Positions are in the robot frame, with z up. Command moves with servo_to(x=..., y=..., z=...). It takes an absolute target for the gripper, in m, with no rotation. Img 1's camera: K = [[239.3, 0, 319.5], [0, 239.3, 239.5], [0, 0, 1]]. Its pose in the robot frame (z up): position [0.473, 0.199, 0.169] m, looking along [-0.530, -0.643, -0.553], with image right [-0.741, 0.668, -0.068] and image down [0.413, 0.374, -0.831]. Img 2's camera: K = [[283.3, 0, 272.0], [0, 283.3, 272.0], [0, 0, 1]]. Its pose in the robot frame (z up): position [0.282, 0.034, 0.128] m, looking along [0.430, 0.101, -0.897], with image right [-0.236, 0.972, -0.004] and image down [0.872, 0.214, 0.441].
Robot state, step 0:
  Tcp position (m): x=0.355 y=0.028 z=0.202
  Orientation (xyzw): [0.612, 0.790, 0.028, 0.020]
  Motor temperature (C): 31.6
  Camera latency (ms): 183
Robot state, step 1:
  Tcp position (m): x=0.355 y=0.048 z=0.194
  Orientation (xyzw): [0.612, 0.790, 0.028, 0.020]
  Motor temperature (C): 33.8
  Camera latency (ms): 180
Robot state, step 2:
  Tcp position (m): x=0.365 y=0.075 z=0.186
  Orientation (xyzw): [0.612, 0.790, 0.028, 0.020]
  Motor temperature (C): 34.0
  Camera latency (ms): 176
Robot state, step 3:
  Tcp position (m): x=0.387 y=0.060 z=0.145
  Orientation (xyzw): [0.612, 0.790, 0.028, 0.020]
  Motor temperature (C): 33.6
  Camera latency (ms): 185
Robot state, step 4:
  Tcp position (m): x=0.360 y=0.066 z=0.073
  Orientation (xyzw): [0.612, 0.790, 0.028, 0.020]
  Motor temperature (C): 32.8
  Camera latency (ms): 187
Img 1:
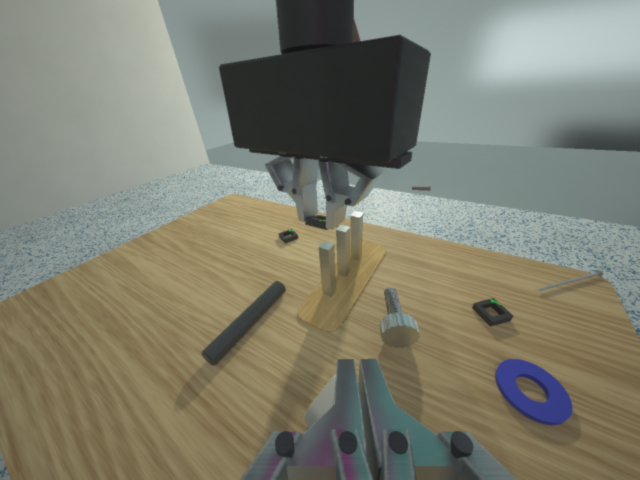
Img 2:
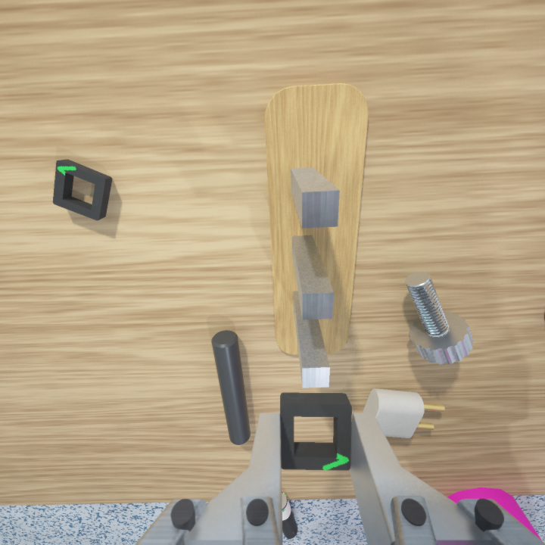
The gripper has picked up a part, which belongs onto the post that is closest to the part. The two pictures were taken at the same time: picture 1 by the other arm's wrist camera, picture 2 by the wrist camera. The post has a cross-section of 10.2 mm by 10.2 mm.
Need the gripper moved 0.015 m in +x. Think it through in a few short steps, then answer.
Now at x=0.360 y=0.066 z=0.073
Move by x=0.015 y=0.000 z=0.000
x: 0.360 + 0.015 = 0.375
y: 0.066 + 0.000 = 0.066
z: 0.073 + 0.000 = 0.073
So: servo_to(x=0.375, y=0.066, z=0.073)

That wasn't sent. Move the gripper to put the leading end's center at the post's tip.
servo_to(x=0.359, y=0.069, z=0.054)

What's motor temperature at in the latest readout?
32.8 C
